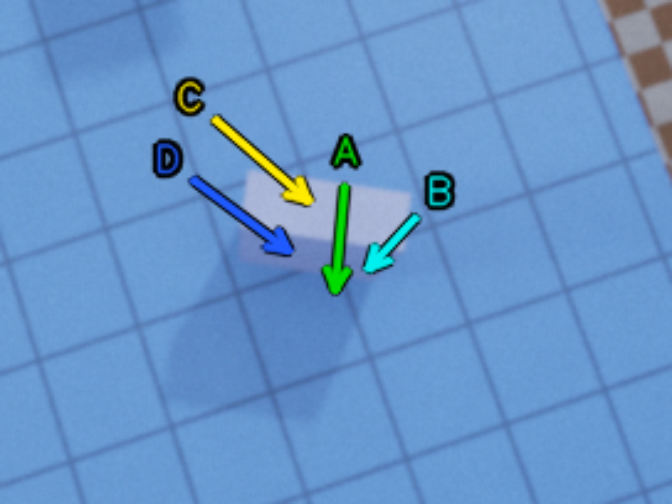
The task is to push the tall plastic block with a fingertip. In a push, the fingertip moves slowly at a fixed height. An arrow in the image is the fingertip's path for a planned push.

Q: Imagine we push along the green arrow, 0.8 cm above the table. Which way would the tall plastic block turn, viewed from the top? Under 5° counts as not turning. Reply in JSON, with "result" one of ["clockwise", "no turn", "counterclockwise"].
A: {"result": "clockwise"}
